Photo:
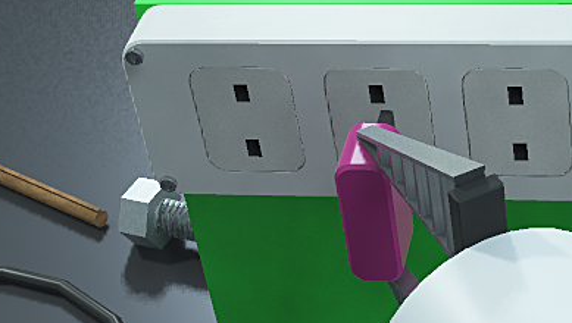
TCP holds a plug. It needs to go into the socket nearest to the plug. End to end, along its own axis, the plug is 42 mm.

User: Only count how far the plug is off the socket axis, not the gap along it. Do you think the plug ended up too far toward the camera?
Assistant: No
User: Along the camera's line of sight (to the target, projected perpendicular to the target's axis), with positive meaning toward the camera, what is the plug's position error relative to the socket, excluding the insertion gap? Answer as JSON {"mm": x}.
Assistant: {"mm": -4.0}
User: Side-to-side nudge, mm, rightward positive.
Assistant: -5.7 mm
